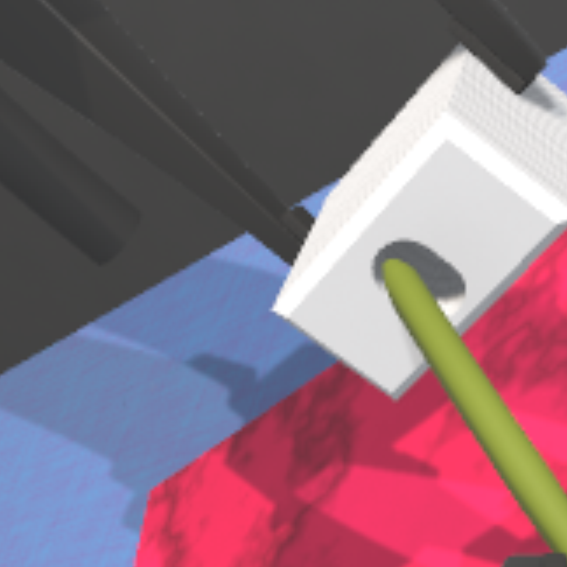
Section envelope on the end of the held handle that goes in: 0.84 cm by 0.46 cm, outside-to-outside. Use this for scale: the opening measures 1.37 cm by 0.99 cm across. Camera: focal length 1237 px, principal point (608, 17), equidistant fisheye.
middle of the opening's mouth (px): (418, 280)
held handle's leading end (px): (394, 272)
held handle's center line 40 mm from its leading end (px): (526, 475)
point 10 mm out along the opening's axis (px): (407, 318)
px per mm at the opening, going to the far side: 6.3
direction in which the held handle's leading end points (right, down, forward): [-0.49, -0.42, 0.77]
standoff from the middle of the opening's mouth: 2.5 mm
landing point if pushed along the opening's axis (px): (397, 263)
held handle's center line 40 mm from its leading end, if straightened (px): (334, 452)
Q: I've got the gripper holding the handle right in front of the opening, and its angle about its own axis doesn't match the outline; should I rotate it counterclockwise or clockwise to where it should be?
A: Rotate it 36° counterclockwise.
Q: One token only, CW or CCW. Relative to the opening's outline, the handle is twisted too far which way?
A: CW
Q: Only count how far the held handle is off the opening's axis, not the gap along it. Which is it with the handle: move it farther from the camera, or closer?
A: Move it farther from the camera, 1.4 mm.
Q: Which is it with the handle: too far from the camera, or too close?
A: Too close to the camera, 1.4 mm.
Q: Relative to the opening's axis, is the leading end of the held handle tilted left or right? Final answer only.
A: left
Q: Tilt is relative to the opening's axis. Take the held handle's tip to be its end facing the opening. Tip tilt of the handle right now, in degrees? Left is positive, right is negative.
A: +31°
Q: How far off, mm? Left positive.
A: 3.5 mm
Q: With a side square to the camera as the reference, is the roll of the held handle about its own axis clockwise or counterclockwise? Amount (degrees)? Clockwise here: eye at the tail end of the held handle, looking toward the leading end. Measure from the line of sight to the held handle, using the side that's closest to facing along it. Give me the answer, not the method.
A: clockwise, 9°
